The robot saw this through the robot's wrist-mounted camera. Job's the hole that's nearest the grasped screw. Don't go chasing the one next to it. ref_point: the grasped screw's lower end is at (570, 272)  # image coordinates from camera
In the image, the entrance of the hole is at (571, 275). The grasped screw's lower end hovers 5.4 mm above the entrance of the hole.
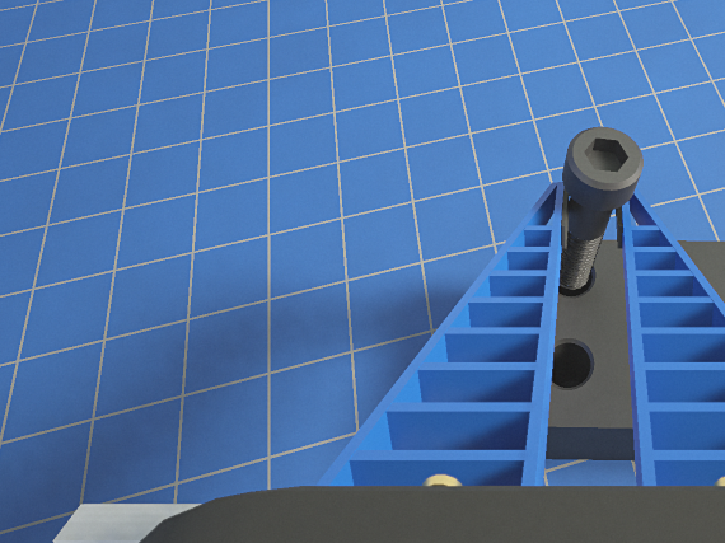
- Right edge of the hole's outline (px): (592, 274)
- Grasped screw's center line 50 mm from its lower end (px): (597, 184)
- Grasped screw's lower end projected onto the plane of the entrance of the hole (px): (571, 280)
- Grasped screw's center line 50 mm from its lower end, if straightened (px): (565, 183)

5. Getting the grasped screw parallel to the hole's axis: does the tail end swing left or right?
Left

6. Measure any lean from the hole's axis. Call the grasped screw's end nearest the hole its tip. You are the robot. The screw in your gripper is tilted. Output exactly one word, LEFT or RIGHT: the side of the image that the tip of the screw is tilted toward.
LEFT

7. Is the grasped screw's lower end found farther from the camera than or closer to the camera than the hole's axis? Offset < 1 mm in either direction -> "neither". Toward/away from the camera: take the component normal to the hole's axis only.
Closer
